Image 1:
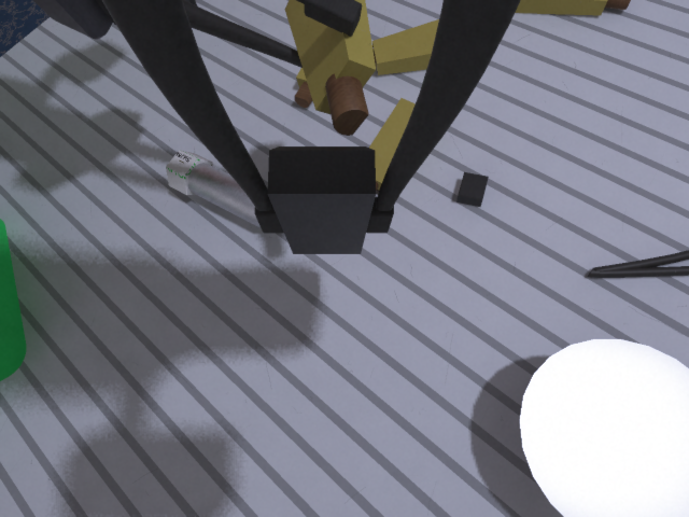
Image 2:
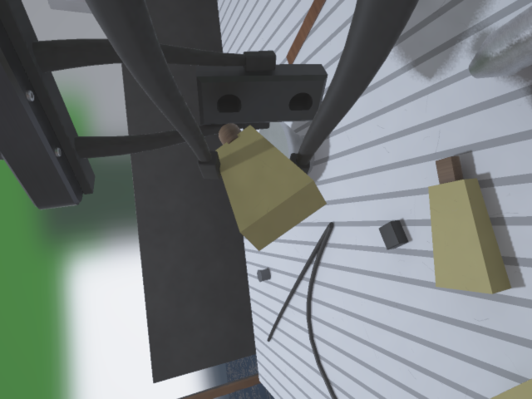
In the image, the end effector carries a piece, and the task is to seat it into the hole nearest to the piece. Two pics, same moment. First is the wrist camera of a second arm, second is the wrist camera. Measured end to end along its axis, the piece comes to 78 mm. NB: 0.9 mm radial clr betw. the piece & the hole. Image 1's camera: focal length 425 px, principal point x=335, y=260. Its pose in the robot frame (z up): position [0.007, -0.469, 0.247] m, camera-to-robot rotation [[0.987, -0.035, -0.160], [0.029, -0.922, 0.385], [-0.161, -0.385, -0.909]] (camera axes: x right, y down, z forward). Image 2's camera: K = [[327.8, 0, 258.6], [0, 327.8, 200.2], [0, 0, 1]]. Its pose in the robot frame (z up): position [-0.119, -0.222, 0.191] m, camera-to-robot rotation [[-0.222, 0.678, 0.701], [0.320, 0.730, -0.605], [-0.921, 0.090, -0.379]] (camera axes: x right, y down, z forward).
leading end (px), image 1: x=351, y=123
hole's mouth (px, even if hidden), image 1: x=328, y=168
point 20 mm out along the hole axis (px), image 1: x=328, y=114
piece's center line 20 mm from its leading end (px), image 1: x=342, y=80
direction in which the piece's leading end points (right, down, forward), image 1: [0.16, 0.90, -0.41]
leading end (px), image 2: x=229, y=133
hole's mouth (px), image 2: x=229, y=105
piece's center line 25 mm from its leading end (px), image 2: x=243, y=154
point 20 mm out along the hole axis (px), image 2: x=232, y=125
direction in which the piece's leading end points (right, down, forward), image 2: [-0.36, -0.59, 0.73]
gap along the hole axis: 16 mm
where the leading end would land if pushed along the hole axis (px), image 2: x=226, y=117
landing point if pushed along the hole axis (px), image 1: x=352, y=166

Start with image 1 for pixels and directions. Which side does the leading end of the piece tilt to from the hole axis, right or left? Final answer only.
right

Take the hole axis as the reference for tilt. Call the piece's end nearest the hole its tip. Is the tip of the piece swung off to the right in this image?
Yes.

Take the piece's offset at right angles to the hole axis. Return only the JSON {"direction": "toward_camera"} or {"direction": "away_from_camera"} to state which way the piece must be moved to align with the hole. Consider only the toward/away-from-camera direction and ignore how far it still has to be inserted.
{"direction": "away_from_camera"}

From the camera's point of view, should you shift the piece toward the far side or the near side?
The far side

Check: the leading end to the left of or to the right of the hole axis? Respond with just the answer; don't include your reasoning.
right

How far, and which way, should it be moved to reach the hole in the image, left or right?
8 mm left

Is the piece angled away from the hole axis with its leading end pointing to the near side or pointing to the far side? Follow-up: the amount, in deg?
12 deg to the near side

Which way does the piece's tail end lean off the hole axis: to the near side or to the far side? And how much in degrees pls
12 deg to the far side

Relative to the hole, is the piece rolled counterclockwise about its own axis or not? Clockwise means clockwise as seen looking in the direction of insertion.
yes

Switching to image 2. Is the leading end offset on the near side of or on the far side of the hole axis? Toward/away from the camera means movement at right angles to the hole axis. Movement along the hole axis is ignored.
far side

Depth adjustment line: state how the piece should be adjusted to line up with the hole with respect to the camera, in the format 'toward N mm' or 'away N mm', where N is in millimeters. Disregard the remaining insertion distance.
toward 8 mm
